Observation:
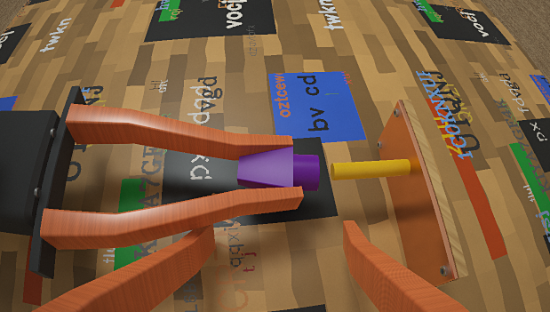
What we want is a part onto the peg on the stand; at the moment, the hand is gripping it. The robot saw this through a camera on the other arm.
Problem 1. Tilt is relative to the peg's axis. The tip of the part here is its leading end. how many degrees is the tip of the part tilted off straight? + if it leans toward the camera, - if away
+4°
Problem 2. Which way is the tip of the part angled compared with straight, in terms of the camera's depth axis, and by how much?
Toward the camera, 4°
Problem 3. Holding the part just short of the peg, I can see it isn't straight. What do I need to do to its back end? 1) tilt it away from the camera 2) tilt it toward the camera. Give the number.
2
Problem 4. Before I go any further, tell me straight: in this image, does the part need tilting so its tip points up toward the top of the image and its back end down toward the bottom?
Yes
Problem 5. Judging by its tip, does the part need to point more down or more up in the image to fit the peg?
up
